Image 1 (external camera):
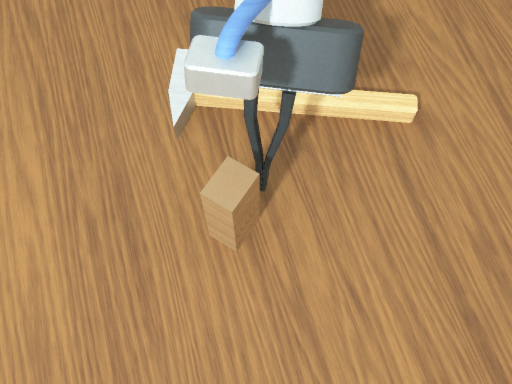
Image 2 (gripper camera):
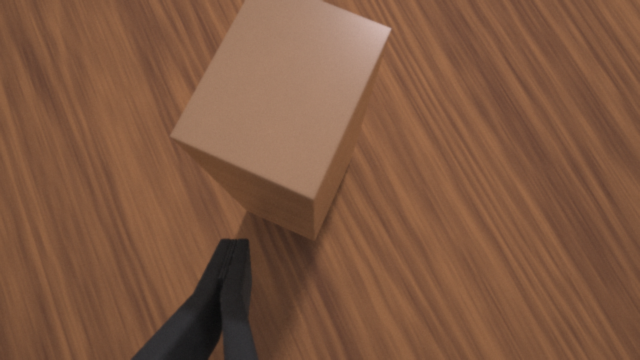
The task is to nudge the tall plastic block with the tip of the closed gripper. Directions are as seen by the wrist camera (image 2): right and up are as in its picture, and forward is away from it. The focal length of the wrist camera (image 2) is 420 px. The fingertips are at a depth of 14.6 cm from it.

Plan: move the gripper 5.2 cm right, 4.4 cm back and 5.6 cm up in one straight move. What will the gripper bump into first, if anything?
The tall plastic block

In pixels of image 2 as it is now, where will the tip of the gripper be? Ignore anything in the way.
[414, 65]

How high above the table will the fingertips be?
8.3 cm

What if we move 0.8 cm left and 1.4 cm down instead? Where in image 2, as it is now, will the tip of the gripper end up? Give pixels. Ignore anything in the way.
[212, 303]

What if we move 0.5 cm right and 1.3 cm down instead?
[250, 299]
